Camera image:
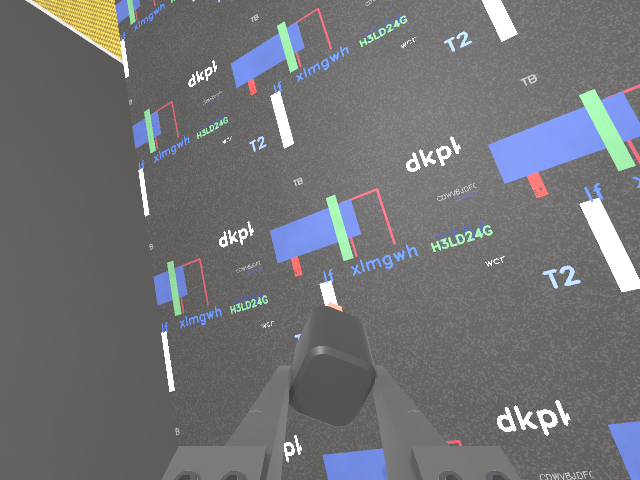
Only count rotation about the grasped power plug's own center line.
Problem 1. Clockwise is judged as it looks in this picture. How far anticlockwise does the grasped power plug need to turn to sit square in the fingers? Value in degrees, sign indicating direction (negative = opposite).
23

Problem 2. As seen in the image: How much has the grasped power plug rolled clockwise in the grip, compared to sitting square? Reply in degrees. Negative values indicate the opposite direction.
23

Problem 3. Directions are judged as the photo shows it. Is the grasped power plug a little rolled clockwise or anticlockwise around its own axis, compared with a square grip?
Clockwise

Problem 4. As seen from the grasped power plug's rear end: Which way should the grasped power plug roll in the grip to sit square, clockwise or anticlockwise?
Anticlockwise
